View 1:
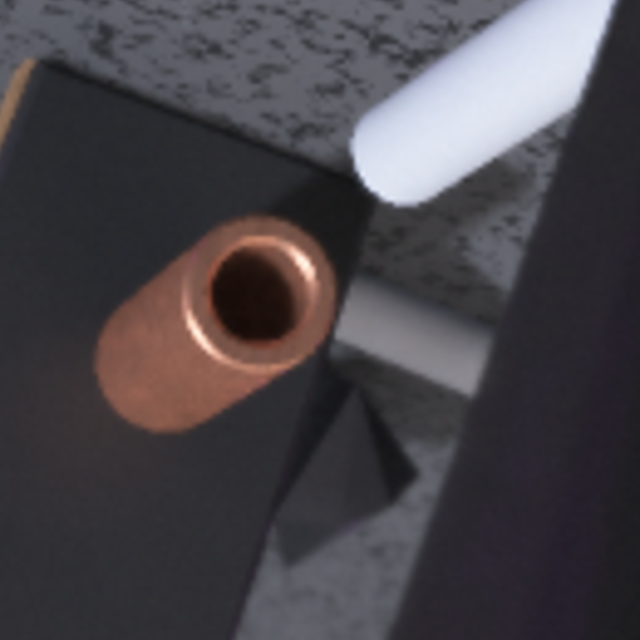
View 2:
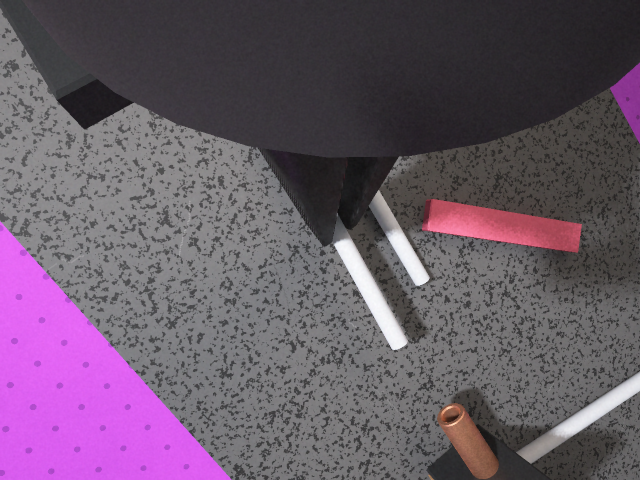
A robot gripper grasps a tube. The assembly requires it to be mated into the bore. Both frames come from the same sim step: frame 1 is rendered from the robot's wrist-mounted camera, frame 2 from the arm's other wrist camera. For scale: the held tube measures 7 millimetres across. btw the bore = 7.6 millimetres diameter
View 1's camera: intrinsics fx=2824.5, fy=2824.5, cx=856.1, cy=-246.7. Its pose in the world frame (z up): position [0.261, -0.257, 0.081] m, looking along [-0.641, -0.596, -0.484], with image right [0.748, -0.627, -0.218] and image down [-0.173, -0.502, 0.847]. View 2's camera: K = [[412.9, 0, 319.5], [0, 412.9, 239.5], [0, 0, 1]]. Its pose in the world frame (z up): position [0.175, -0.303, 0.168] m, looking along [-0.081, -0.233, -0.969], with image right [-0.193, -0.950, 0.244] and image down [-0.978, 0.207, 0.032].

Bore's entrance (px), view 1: (262, 291)
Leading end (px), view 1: (402, 152)
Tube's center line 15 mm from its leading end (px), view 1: (506, 82)
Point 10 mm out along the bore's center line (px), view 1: (299, 264)
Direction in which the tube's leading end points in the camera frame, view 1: [-0.55, 0.39, 0.74]
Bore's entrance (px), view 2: (450, 413)
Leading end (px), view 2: (399, 344)
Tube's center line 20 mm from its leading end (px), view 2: (375, 300)
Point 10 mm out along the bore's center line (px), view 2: (437, 395)
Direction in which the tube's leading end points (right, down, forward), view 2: [0.49, 0.87, 0.06]
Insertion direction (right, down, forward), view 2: [0.55, 0.82, 0.16]
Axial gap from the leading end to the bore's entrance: 36 mm
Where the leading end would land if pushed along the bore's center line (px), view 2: (445, 414)
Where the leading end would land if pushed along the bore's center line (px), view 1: (251, 266)
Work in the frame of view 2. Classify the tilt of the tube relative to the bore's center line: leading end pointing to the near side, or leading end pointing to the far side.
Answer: Near side
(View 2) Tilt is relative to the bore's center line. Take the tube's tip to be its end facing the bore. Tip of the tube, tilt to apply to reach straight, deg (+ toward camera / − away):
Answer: -6.4°
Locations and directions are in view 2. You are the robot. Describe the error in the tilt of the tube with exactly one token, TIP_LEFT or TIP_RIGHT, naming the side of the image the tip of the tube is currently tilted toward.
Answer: TIP_LEFT
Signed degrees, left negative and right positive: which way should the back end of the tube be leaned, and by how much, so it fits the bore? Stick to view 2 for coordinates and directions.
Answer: -4.3°
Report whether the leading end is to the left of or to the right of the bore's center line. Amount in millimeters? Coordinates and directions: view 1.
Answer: 1 mm left
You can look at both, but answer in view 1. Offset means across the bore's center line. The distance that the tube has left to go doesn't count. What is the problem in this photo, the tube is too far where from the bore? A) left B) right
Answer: A
